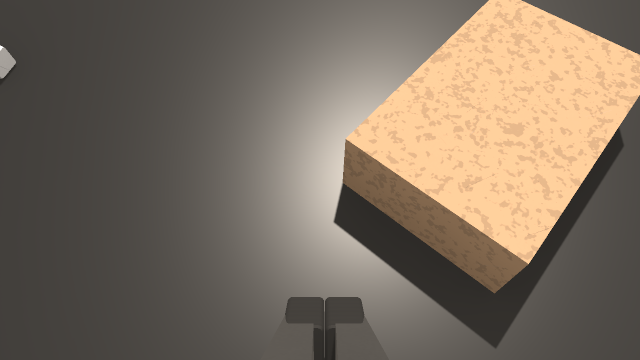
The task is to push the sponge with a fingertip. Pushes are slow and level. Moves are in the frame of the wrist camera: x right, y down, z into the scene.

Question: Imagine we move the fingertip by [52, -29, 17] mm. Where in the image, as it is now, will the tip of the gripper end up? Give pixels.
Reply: [490, 216]

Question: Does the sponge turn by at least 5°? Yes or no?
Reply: Yes
